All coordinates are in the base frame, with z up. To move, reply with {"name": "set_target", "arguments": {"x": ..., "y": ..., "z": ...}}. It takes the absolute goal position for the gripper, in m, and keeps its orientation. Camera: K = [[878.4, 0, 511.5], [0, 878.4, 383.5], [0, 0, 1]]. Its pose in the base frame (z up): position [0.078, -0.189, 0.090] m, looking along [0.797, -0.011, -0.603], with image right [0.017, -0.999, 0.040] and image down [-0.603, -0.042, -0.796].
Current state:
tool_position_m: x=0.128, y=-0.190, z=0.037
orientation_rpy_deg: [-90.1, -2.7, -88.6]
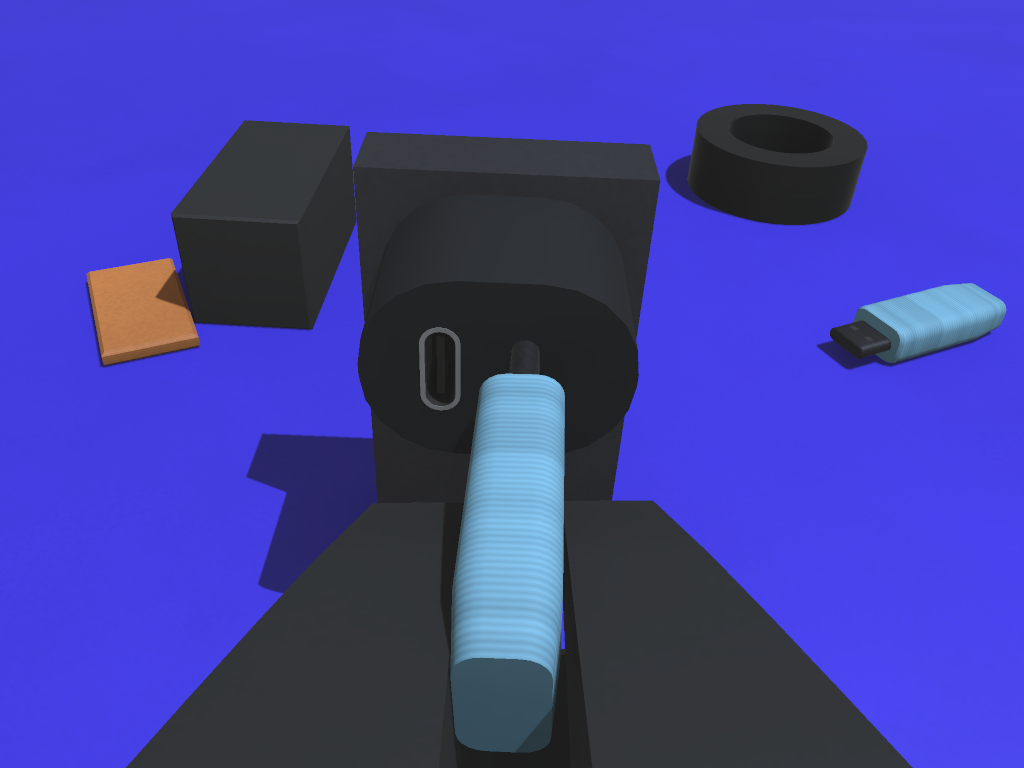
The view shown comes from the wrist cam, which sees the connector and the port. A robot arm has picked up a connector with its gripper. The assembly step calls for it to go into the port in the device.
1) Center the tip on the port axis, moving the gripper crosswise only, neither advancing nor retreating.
{"name": "set_target", "arguments": {"x": 0.128, "y": -0.182, "z": 0.036}}
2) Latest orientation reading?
[-90.1, -2.7, -88.6]
